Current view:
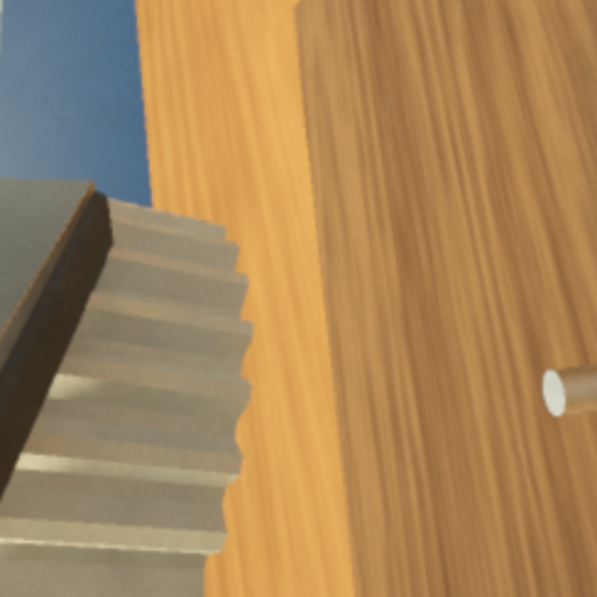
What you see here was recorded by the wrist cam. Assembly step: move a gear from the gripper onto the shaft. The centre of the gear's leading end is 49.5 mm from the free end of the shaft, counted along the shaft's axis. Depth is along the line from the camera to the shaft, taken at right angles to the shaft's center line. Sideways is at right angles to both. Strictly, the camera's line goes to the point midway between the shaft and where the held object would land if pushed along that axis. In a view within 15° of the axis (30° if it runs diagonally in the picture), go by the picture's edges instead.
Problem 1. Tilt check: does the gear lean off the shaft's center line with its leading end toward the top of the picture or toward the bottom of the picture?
down
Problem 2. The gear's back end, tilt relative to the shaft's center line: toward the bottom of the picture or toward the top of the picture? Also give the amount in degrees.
up, 11.9°
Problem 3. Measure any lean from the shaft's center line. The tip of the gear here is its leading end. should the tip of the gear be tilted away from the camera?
no
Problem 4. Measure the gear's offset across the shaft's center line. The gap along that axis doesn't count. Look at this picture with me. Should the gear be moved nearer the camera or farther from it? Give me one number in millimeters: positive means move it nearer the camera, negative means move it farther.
+12.4 mm
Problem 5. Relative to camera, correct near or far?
Near
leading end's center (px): (156, 441)
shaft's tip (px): (553, 392)
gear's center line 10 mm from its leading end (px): (76, 432)
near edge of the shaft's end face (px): (563, 391)
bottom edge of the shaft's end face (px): (558, 416)
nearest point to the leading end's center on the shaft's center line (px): (169, 446)
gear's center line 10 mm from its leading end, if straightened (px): (70, 452)
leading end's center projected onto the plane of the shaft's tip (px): (510, 393)
